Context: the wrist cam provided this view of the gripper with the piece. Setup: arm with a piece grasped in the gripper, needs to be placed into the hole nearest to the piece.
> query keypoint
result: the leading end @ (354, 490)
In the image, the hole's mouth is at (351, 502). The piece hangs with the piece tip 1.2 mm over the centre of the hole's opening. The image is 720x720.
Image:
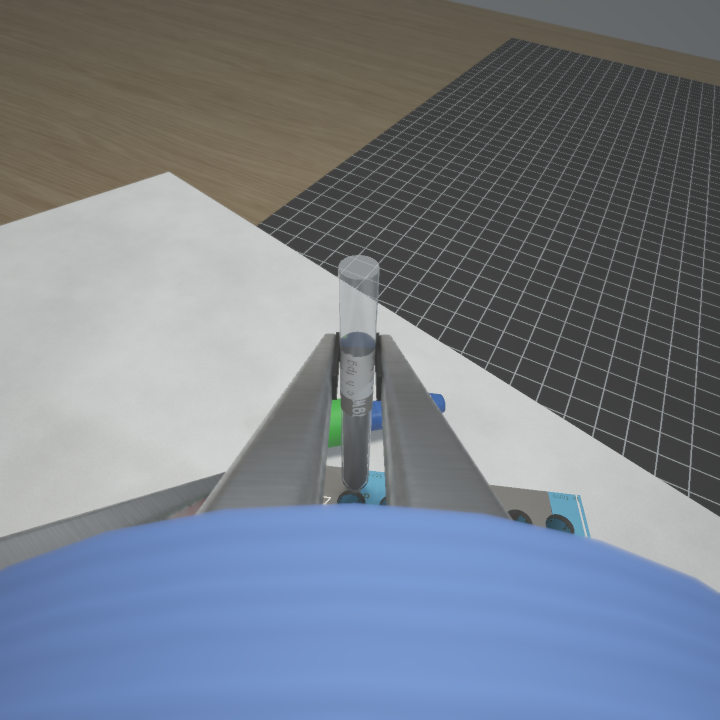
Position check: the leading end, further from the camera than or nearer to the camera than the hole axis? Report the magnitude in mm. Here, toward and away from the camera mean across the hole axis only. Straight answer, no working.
4.1 mm further
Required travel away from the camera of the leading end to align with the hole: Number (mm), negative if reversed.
-4.1
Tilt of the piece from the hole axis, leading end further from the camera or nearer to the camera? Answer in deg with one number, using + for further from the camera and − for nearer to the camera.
2
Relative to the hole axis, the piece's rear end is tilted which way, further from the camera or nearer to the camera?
nearer
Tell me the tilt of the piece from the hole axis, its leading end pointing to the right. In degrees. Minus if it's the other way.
4
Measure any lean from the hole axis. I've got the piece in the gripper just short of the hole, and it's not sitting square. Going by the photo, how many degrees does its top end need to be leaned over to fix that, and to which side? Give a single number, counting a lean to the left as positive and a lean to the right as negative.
-4°
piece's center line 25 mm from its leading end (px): (355, 448)
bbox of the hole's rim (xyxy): [336, 490, 365, 516]
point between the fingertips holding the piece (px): (357, 343)
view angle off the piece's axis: 30°
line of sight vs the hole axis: 31°
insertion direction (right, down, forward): [-0.10, 0.71, 0.70]
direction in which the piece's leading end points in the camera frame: [-0.02, 0.70, 0.72]
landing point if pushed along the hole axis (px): (354, 492)
